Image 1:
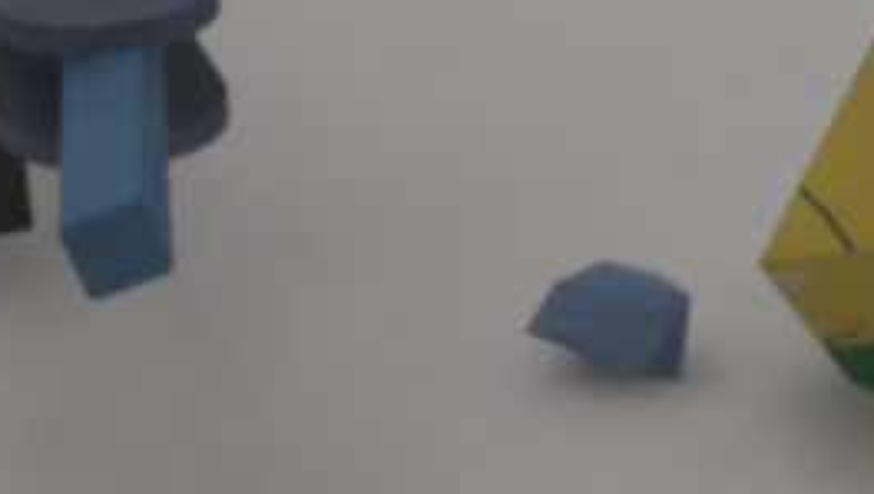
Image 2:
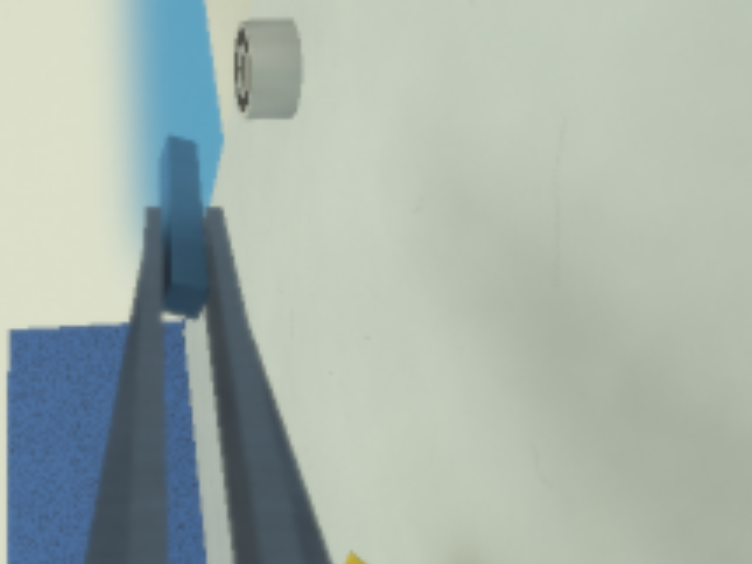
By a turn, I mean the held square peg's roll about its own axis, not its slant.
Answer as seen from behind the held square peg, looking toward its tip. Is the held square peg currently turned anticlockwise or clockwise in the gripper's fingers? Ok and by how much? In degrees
17° clockwise
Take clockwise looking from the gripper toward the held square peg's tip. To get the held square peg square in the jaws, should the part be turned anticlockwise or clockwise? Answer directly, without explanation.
Anticlockwise
